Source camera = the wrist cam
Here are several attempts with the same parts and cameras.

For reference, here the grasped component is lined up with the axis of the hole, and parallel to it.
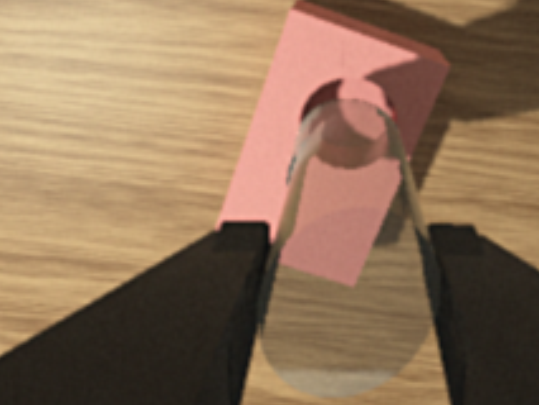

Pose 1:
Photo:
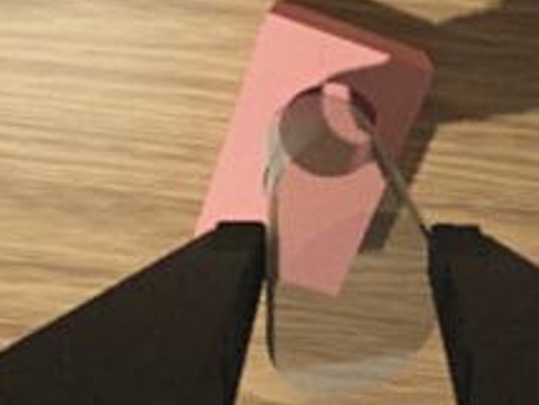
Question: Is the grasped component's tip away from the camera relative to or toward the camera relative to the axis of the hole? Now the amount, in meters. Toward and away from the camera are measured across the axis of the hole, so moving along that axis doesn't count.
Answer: 0.001 m toward
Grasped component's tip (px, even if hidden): (317, 142)
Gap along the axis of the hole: 0.009 m

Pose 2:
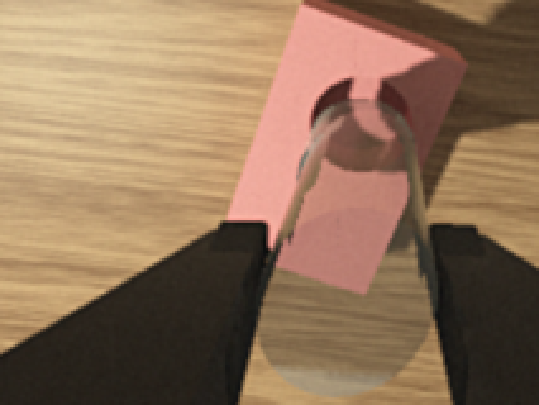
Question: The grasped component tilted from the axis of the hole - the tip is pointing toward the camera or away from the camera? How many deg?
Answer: 0 deg
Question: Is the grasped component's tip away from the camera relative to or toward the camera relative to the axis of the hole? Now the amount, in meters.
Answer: 0.002 m away
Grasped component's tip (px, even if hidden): (361, 147)
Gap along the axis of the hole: 0.008 m

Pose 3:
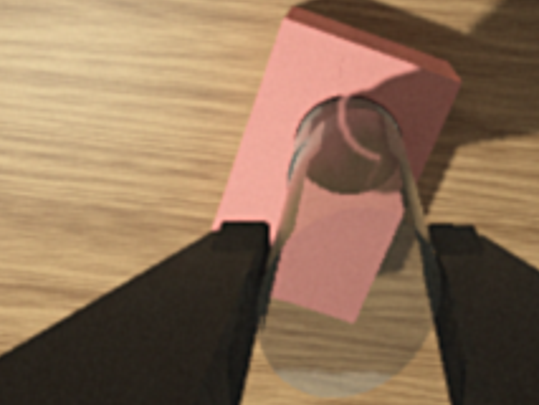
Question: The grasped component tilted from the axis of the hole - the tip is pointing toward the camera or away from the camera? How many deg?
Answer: 0 deg
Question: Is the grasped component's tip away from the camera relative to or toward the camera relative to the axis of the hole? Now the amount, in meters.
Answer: 0.000 m
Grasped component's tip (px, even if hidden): (349, 146)
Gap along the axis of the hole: 0.000 m

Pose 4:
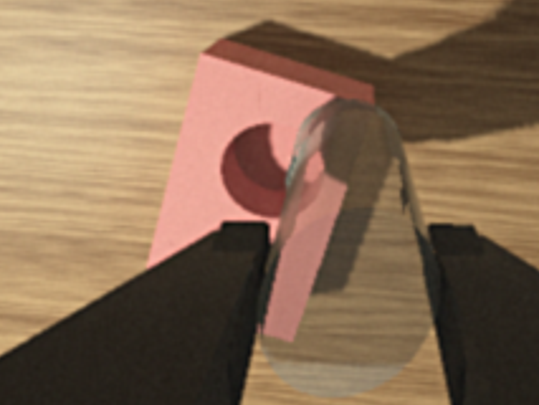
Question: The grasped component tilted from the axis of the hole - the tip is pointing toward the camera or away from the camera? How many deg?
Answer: 1 deg toward
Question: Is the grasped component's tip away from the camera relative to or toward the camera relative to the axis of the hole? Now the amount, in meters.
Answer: 0.011 m toward
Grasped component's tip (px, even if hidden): (348, 147)
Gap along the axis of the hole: 0.003 m
